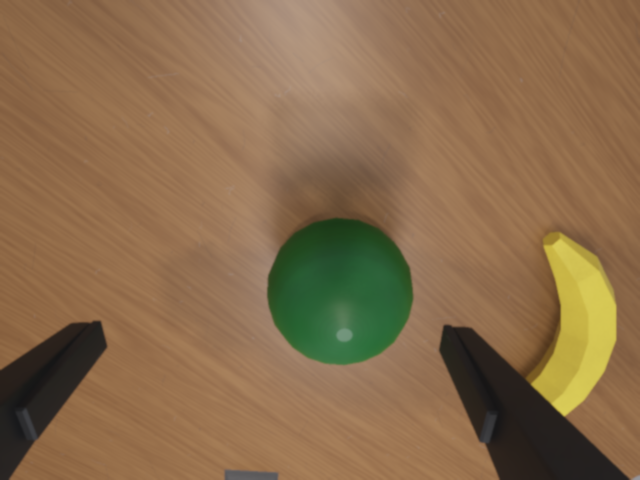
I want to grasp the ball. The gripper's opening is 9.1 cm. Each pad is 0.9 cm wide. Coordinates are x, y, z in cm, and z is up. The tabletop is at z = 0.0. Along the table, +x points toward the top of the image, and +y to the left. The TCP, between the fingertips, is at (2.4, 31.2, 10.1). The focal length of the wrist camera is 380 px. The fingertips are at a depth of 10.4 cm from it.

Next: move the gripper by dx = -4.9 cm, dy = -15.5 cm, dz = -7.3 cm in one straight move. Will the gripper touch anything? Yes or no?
Yes

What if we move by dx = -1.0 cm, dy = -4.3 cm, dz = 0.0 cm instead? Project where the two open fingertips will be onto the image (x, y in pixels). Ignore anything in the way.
(267, 361) and (586, 364)

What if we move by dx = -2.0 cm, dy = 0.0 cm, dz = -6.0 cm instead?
(185, 283) and (393, 286)

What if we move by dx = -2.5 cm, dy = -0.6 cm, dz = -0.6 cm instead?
(153, 384) and (443, 387)

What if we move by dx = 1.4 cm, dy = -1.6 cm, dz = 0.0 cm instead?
(154, 286) and (507, 291)

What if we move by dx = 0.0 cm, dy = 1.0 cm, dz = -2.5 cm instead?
(111, 286) and (387, 290)
